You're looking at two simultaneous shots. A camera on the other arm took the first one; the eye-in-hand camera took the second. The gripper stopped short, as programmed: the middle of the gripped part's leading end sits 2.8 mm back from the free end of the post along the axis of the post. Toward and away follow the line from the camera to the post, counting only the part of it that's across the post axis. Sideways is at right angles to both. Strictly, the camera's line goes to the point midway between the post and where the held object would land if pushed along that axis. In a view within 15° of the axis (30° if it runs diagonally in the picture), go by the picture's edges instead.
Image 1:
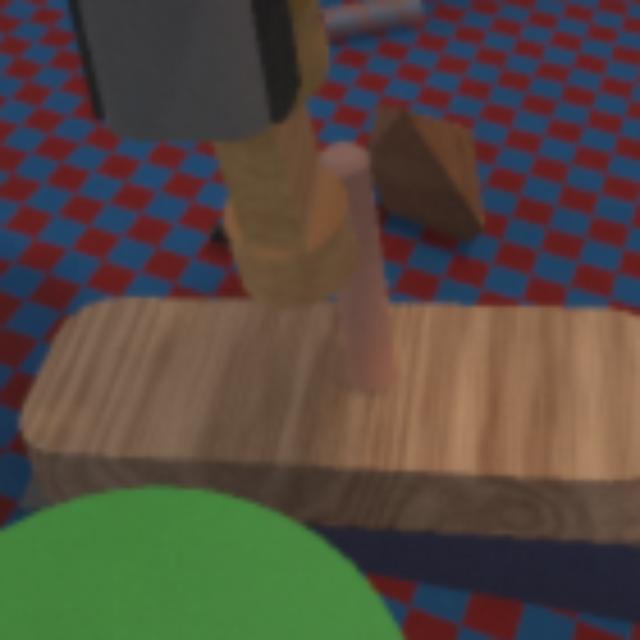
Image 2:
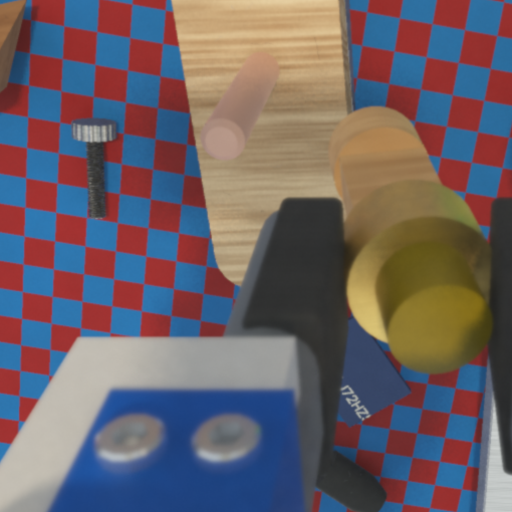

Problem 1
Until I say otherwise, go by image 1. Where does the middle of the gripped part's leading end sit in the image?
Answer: (299, 260)

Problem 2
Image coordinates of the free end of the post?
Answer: (341, 153)

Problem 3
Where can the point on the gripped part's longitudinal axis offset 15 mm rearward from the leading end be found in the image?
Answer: (280, 191)

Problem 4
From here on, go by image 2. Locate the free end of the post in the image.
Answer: (221, 141)

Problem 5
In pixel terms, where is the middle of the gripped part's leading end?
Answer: (374, 149)

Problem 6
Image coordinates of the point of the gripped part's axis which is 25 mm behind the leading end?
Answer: (394, 205)

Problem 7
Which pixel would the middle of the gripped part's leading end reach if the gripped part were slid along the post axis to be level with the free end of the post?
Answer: (374, 144)

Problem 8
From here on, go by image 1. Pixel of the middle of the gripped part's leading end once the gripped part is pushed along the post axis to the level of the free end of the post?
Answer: (301, 275)

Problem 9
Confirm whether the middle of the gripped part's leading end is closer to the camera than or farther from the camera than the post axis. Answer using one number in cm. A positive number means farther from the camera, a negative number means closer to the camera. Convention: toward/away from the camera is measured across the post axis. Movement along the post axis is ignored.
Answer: -2.9

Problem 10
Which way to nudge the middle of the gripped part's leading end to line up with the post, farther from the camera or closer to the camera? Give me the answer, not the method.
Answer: Farther

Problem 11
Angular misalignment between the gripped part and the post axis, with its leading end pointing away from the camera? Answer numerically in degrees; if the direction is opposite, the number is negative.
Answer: 10

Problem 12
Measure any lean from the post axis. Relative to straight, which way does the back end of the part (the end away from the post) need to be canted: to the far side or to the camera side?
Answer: Far side

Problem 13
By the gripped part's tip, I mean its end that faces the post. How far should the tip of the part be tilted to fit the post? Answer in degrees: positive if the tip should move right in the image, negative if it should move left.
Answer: -4°

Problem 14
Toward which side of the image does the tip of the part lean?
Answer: Right

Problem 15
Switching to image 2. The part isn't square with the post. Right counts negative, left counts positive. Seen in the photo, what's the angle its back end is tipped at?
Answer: -10°

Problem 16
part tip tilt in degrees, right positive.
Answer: -10
